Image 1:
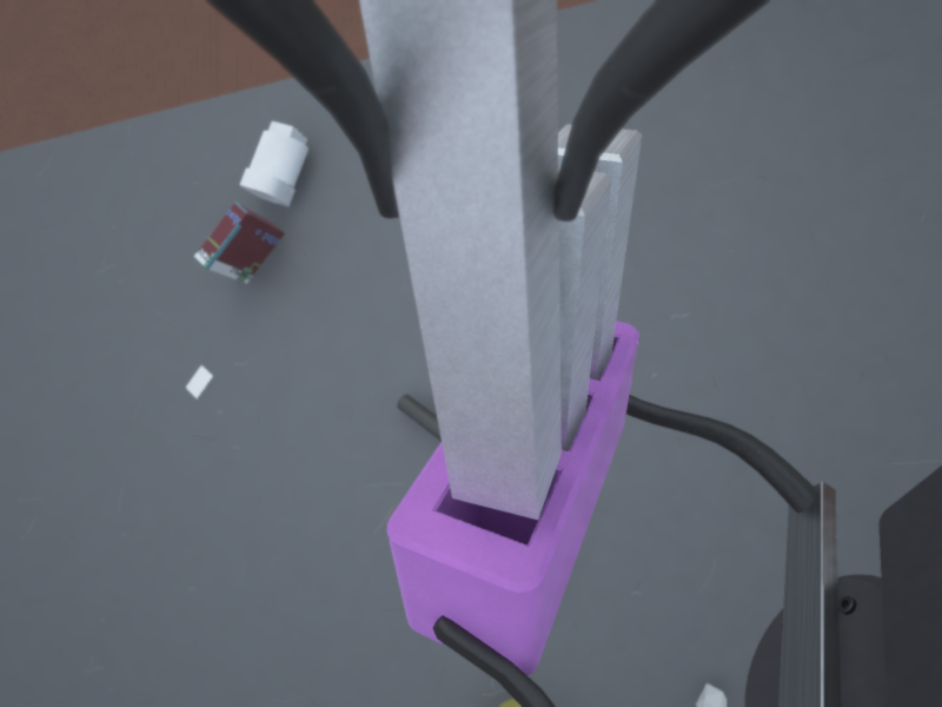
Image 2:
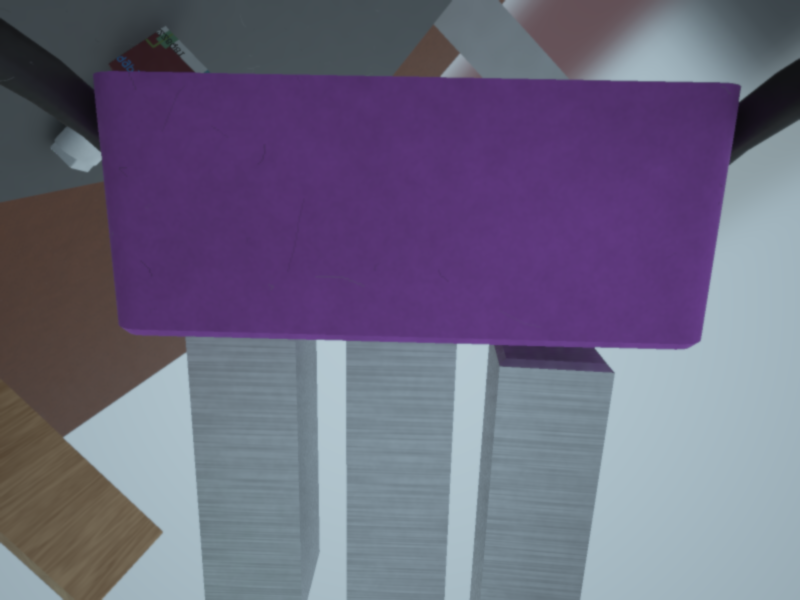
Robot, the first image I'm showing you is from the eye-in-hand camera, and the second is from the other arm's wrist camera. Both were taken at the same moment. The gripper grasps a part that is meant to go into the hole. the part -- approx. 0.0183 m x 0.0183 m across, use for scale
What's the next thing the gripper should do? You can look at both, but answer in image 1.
Tilt the part's tail end 3 deg right, pivoting on its tip. Roll it 4 deg clockwise, as seen from its tail end. Move the part 0.19 cm left. Then slide it straight in.
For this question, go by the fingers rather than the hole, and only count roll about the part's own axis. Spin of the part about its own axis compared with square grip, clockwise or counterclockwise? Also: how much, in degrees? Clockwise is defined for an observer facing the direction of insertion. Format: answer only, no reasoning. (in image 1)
20 deg clockwise
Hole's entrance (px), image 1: [499, 488]
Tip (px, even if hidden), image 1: [508, 478]
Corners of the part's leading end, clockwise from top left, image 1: [486, 444], [555, 459], [534, 517], [459, 498]
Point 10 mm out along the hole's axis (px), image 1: [499, 457]
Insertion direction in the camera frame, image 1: [0.04, 0.78, 0.62]
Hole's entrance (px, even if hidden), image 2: [549, 323]
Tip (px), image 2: [546, 343]
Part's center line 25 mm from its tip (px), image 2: [533, 464]
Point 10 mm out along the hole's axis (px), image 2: [544, 375]
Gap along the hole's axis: 0.33 cm
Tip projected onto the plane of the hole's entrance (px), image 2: [547, 325]
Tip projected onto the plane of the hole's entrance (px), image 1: [508, 488]
